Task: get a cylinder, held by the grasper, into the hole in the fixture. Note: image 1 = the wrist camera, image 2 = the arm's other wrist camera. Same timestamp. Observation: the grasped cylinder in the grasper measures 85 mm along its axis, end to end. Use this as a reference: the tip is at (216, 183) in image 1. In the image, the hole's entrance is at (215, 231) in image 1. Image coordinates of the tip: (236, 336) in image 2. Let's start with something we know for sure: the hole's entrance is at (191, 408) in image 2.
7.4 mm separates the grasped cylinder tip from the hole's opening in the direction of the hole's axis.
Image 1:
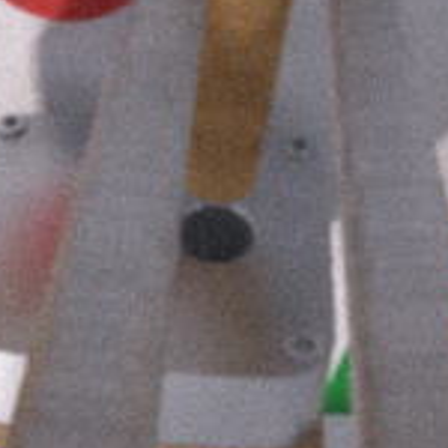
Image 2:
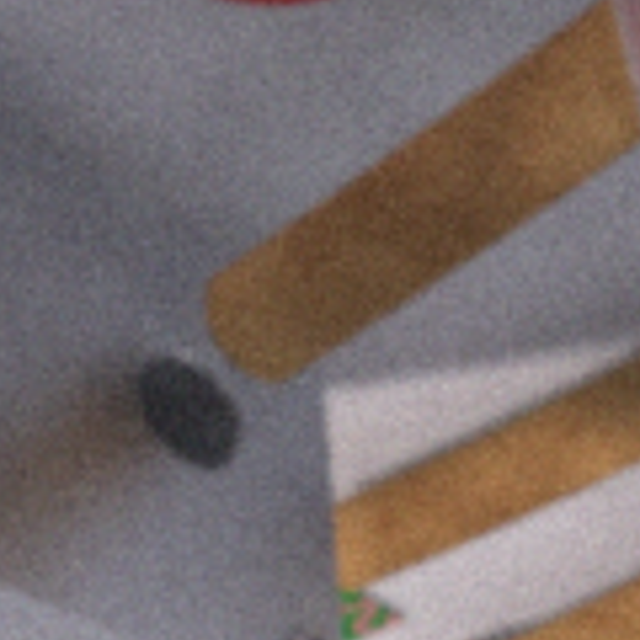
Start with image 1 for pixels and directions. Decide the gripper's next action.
Swing the cylinder's rear end 6° left and 4° closer to the camera, pivoting on its tip. Shift the cylinder 5 mm closer to the camera. Then slide it straight in.
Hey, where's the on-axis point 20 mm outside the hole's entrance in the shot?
(216, 156)
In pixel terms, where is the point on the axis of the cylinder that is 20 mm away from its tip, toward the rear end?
(231, 98)
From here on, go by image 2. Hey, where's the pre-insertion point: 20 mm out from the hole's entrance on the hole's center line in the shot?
(323, 317)
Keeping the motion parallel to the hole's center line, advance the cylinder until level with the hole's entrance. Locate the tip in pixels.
(190, 369)
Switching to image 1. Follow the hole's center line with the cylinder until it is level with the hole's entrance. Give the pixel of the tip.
(216, 210)
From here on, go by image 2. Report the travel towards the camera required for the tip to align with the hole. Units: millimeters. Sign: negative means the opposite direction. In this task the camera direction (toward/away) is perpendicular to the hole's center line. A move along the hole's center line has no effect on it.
4
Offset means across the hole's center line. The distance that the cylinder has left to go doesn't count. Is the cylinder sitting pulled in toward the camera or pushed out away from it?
Pushed out away from the camera, 4 mm.
